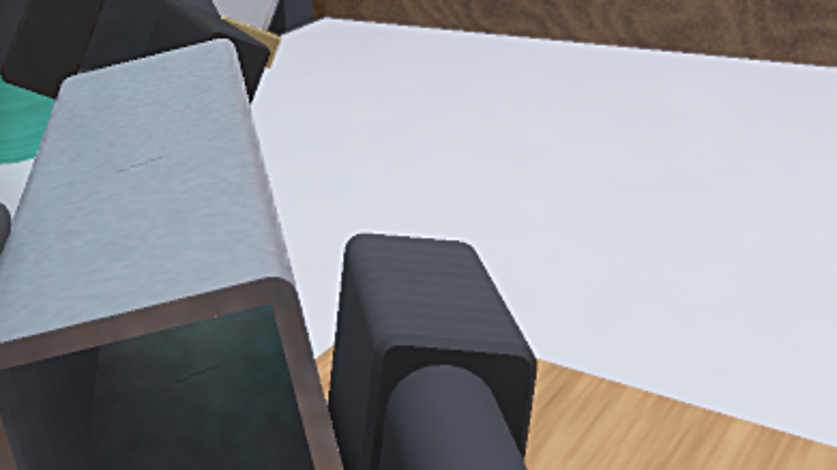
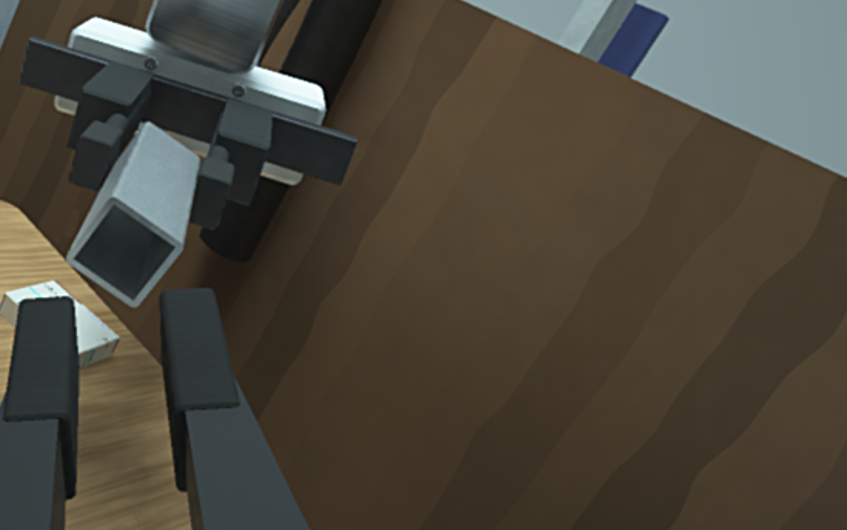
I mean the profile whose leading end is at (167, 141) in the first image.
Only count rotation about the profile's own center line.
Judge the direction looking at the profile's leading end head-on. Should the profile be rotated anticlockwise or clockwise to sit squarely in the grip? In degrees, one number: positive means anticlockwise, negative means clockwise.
19
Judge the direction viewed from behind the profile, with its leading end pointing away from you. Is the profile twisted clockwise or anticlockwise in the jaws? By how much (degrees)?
anticlockwise, 19°
